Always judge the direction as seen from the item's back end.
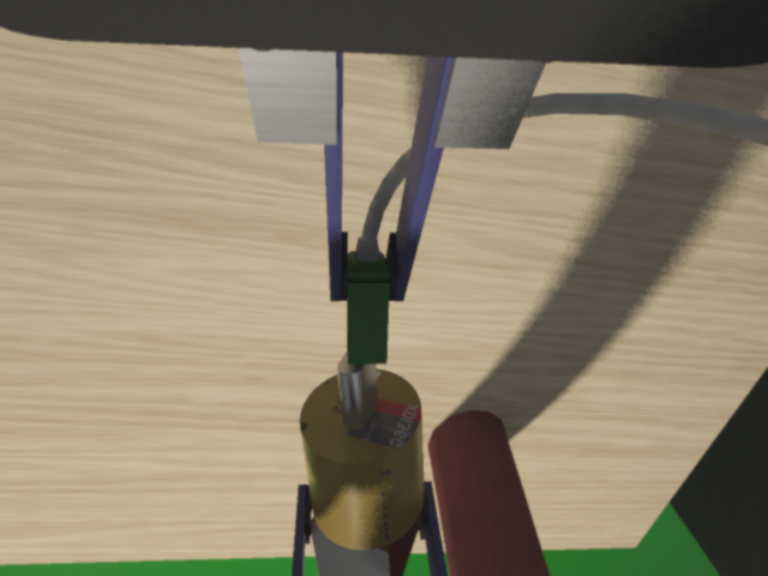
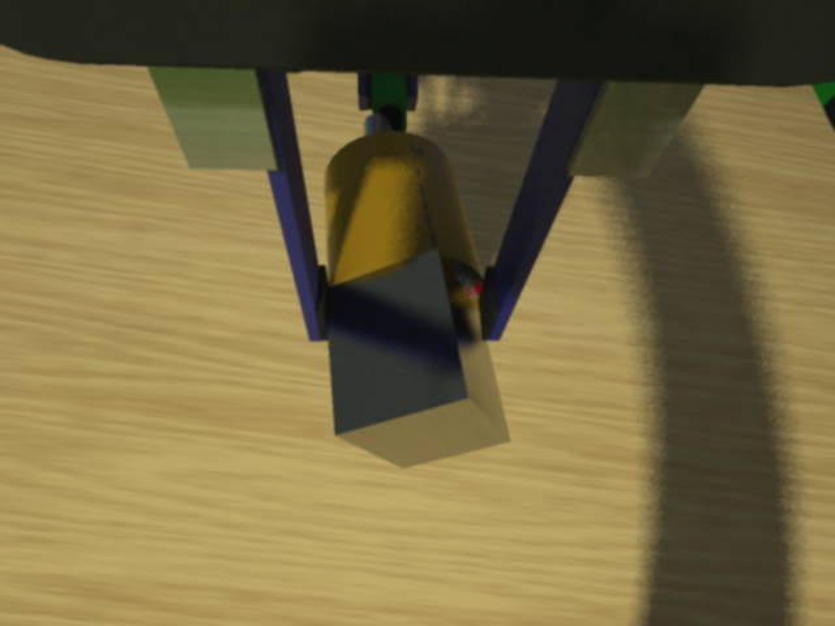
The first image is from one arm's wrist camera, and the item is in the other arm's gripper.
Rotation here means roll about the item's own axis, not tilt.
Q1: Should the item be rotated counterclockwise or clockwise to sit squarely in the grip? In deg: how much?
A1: Clockwise, 25°
